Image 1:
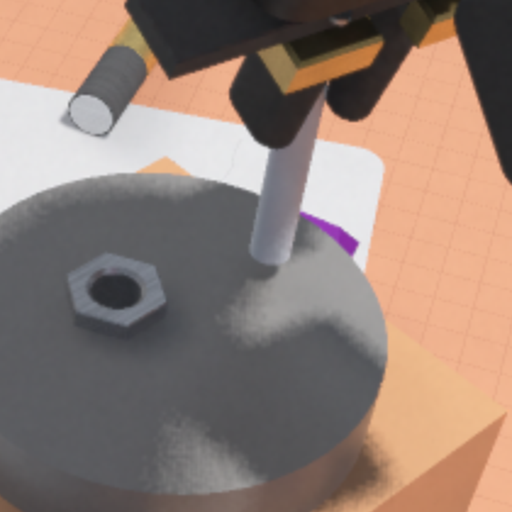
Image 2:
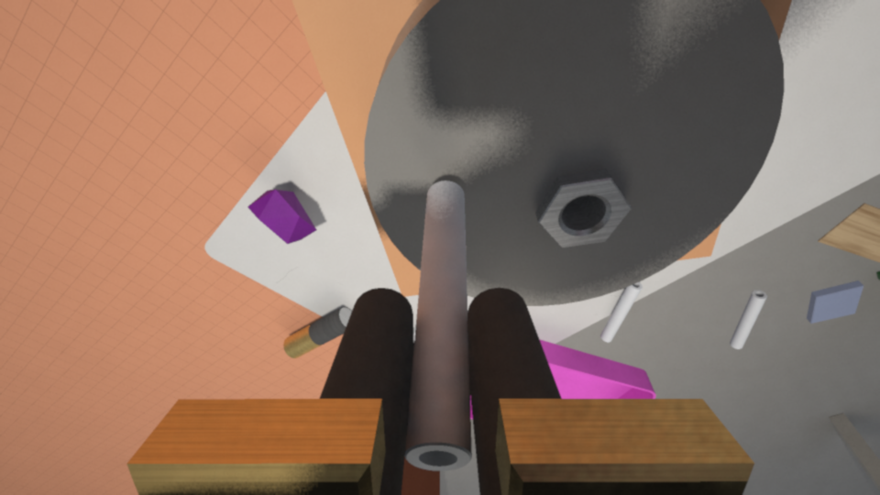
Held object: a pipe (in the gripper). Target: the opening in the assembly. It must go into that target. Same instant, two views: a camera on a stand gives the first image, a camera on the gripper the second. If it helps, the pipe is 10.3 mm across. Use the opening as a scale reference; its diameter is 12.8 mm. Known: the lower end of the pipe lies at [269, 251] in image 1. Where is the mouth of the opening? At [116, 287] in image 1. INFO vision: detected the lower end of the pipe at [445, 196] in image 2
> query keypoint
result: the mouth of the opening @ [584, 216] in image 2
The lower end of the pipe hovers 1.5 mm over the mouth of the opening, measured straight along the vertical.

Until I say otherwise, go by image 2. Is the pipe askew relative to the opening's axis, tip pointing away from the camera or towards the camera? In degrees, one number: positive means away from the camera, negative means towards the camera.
-1
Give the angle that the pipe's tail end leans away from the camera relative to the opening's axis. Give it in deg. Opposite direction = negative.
1
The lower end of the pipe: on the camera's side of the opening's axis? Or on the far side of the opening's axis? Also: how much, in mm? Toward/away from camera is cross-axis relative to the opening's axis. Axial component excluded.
camera's side, 19.9 mm
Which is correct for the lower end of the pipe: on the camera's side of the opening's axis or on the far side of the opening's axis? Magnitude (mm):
camera's side, 19.9 mm
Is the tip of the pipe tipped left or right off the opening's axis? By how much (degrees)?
right, 2°
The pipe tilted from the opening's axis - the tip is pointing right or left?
right
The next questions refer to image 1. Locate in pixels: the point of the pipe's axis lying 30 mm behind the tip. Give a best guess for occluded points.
[290, 155]
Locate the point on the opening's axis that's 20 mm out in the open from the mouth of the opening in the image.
[122, 227]
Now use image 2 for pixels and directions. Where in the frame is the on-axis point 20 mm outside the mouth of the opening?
[605, 262]
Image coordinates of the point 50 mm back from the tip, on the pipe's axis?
[441, 350]
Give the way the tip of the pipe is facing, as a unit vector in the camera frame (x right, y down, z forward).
[0.03, -0.67, 0.74]
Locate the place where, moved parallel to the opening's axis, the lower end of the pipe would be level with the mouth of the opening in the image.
[445, 193]
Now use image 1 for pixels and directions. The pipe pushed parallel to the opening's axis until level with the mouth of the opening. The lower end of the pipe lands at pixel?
[269, 255]
